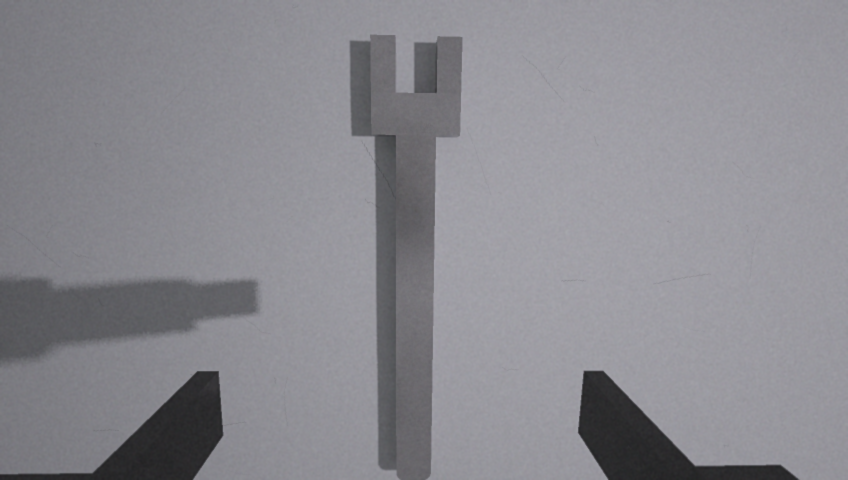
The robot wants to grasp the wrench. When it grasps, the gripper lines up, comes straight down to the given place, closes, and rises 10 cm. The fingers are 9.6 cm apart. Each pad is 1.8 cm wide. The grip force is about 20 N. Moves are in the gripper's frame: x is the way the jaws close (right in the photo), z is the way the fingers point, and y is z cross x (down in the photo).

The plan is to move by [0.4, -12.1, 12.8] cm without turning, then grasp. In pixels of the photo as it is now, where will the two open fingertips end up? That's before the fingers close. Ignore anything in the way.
[323, 52] and [505, 57]

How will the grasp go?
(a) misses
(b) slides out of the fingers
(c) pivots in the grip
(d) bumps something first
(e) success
c

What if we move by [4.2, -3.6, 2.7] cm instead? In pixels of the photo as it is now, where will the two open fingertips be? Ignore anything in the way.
[388, 251] and [679, 254]

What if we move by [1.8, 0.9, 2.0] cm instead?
[311, 389] and [605, 388]

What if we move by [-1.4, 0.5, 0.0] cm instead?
[170, 418] and [526, 415]

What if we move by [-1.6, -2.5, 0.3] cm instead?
[162, 306] and [524, 308]

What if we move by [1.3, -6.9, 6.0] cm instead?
[316, 147] and [564, 152]

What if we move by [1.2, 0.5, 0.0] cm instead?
[268, 418] and [617, 416]

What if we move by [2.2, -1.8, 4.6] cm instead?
[336, 286] and [590, 288]
